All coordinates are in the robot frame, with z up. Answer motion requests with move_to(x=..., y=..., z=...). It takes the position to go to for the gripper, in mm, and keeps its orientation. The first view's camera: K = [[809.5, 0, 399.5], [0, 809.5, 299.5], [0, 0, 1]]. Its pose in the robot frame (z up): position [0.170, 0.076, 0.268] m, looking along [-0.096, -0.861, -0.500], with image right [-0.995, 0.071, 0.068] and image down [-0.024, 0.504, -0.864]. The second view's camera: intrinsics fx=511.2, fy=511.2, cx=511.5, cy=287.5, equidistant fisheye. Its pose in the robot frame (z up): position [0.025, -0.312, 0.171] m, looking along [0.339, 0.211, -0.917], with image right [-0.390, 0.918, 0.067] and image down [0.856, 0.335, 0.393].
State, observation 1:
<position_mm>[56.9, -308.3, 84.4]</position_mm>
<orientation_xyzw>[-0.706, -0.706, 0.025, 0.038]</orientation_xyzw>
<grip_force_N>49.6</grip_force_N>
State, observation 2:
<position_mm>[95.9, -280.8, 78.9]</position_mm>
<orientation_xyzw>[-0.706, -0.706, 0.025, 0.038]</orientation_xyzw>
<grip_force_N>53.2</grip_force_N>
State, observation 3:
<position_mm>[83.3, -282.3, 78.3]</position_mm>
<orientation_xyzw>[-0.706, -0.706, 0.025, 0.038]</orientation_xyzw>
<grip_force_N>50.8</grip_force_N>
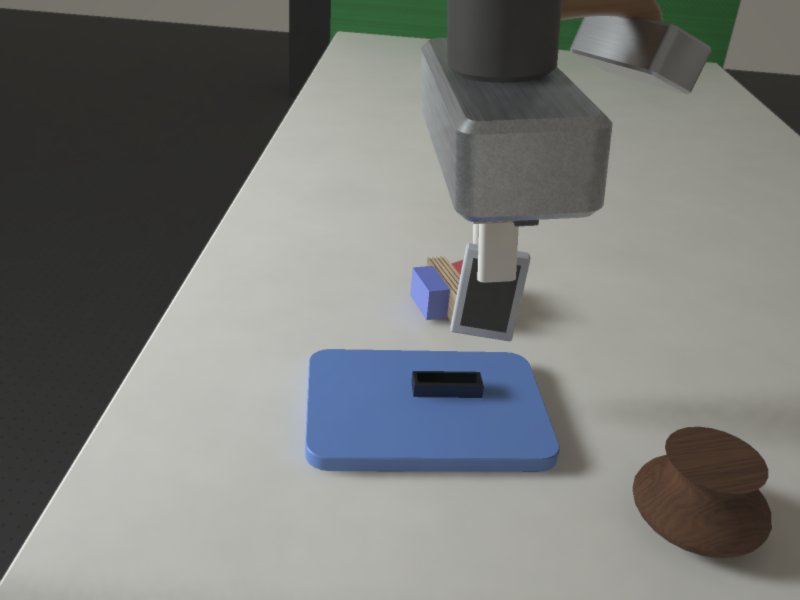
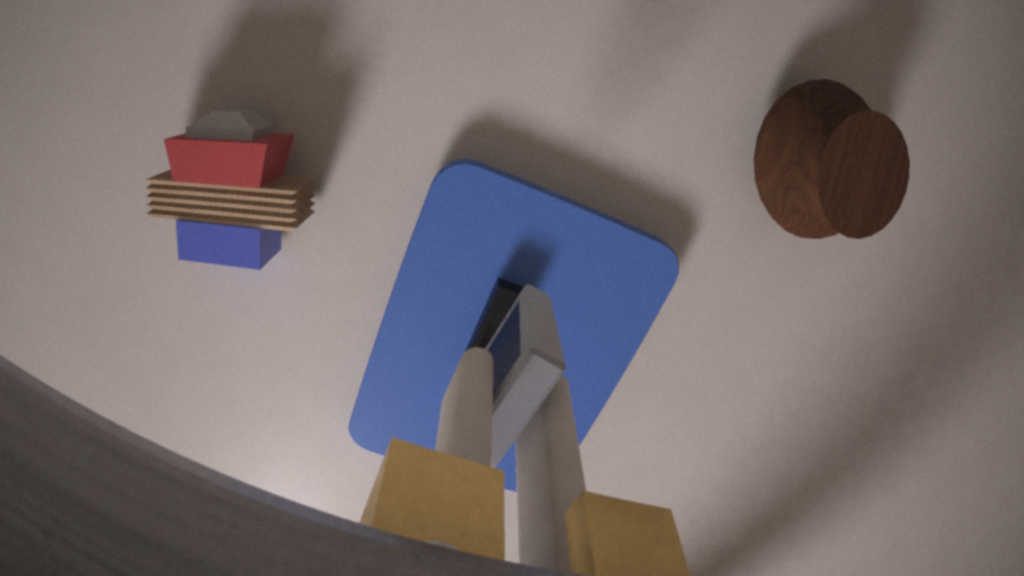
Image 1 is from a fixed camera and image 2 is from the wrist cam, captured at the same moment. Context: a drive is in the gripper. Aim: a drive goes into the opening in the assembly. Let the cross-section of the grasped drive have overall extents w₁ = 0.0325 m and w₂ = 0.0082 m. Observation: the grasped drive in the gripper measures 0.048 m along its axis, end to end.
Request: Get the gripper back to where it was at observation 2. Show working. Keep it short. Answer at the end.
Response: Now at [83.3, -282.3, 78.3]
Move by [12.6, 1.5, 0.6]
x: 83.3 + 12.6 = 95.9
y: -282.3 + 1.5 = -280.8
z: 78.3 + 0.6 = 78.9
=> move_to(x=95.9, y=-280.8, z=78.9)

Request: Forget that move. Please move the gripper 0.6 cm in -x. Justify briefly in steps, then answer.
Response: Now at [83.3, -282.3, 78.3]
Move by [-6.0, 0.0, 0.0]
x: 83.3 - 6.0 = 77.3
y: -282.3 + 0.0 = -282.3
z: 78.3 + 0.0 = 78.3
=> move_to(x=77.3, y=-282.3, z=78.3)
